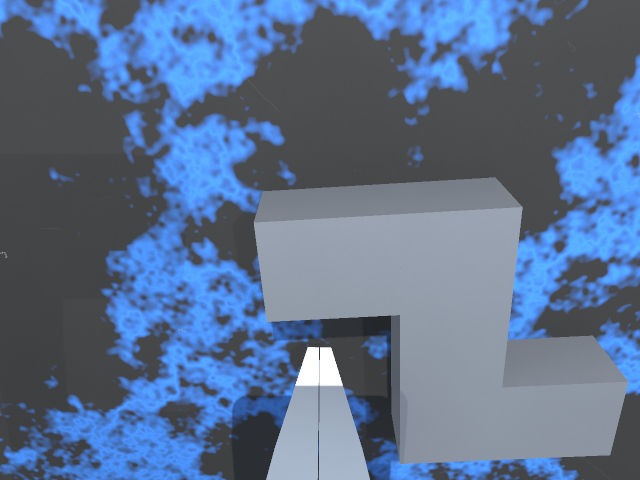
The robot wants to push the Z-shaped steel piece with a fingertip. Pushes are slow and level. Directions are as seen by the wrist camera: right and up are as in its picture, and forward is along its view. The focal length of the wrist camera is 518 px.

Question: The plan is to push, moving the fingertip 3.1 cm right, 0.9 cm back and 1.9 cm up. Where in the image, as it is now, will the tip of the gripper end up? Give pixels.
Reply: [437, 308]

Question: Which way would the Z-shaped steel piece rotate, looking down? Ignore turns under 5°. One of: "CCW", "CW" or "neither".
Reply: neither

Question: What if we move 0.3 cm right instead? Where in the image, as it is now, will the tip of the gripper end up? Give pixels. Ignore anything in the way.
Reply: [329, 370]
